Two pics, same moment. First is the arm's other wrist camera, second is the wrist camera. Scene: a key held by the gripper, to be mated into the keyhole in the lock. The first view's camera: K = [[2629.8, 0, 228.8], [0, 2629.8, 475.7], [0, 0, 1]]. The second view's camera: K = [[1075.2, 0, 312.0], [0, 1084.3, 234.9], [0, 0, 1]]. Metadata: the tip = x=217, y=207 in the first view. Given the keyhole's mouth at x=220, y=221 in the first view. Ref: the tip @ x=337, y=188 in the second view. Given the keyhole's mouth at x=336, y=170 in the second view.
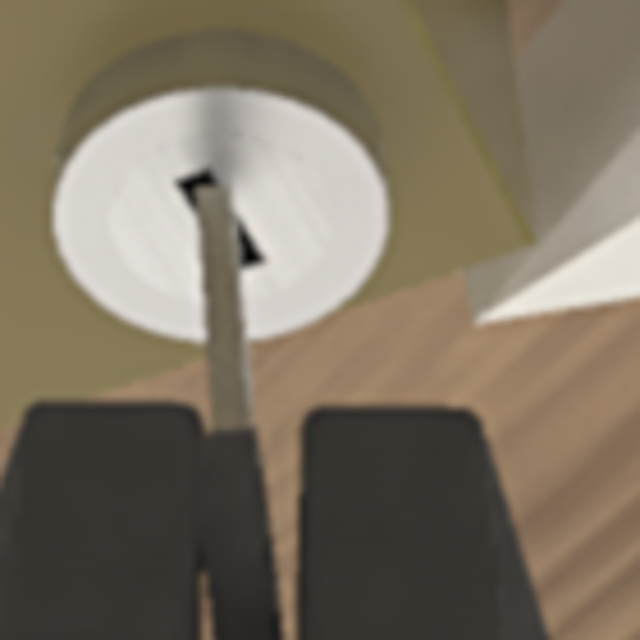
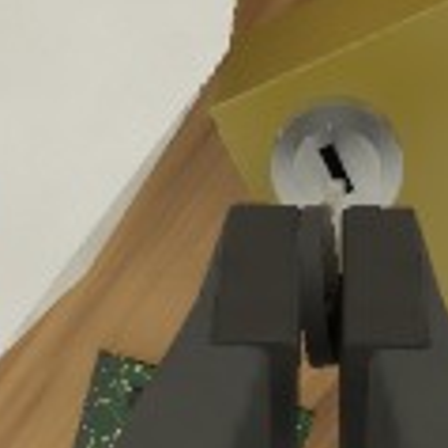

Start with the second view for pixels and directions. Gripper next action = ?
Tilt the key's tail end 3 deg to the right, pivoting on its tip. Twist it 19 deg anticlockwise, as seen from its tail end. Shift the key 2.6 mm toward the viewer. Then guide it straight in.
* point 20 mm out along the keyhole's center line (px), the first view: x=220, y=439
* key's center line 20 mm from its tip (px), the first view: x=234, y=427
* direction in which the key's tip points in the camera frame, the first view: [-0.05, -0.72, 0.69]
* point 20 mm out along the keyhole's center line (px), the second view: x=334, y=217
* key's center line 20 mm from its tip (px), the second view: x=328, y=238
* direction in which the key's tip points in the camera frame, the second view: [0.09, -0.40, 0.91]
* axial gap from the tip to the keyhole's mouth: 1.7 mm
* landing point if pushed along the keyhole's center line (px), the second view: x=337, y=185
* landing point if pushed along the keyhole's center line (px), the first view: x=217, y=190
